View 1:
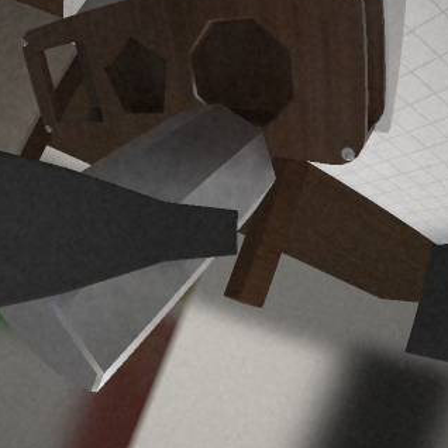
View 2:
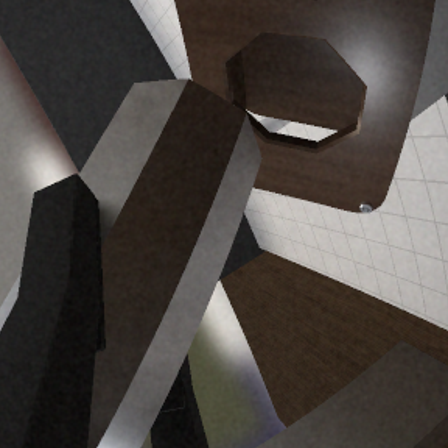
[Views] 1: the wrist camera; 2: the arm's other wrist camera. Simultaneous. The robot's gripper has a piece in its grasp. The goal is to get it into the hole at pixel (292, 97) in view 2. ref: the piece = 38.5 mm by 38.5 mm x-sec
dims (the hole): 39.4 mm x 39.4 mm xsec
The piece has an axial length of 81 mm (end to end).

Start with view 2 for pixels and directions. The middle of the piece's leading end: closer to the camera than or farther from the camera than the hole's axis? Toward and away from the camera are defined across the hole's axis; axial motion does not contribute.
farther
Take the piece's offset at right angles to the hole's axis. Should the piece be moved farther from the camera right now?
No
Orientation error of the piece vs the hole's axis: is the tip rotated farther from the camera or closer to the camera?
closer
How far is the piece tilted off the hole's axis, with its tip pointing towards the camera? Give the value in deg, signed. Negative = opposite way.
2
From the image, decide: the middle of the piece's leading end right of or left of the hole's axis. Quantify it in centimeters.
left, 2.33 cm
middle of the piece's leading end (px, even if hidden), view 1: (219, 160)
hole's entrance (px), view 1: (237, 74)
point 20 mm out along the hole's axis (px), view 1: (206, 88)
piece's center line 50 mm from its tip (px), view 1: (121, 243)
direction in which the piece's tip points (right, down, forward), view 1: [0.53, -0.53, 0.66]
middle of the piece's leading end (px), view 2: (189, 132)
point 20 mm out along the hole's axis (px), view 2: (279, 146)
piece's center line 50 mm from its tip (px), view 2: (110, 296)
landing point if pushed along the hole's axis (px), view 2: (211, 87)
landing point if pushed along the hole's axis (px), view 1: (247, 139)
